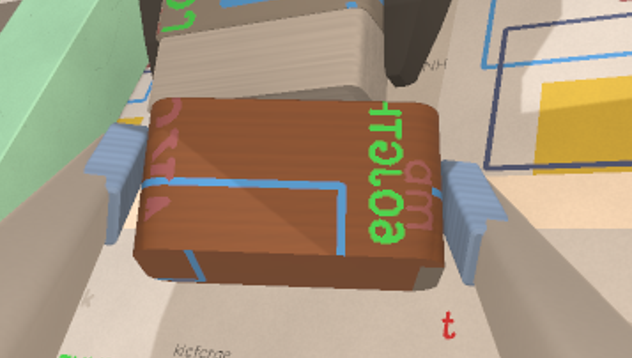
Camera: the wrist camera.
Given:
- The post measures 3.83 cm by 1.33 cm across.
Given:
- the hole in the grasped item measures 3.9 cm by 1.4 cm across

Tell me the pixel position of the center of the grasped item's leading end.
(294, 123)
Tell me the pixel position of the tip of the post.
(262, 113)
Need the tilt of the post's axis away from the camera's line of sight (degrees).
67
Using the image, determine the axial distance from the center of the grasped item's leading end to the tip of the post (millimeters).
3
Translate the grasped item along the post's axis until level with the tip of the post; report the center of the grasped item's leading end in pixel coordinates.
(296, 104)
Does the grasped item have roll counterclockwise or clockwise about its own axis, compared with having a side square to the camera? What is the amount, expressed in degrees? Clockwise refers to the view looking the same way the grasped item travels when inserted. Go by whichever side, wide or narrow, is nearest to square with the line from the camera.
3° counterclockwise
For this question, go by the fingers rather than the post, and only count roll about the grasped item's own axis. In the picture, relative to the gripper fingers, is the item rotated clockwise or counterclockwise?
It's rotated counterclockwise.
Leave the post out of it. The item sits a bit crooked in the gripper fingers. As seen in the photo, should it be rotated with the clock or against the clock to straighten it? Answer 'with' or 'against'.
with
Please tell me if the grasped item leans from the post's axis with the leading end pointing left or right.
left
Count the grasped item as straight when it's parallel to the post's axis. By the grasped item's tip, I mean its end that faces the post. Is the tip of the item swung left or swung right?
It's swung left.
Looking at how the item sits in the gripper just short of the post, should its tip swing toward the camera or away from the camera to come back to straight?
Its tip should swing 2° toward the camera.
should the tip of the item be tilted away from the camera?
no
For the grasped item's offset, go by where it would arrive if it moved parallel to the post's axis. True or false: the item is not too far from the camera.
True
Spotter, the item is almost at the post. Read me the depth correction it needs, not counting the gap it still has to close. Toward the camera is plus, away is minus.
-5 mm
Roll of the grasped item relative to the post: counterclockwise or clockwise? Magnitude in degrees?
23° clockwise
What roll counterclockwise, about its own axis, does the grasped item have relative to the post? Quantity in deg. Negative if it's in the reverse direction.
-23
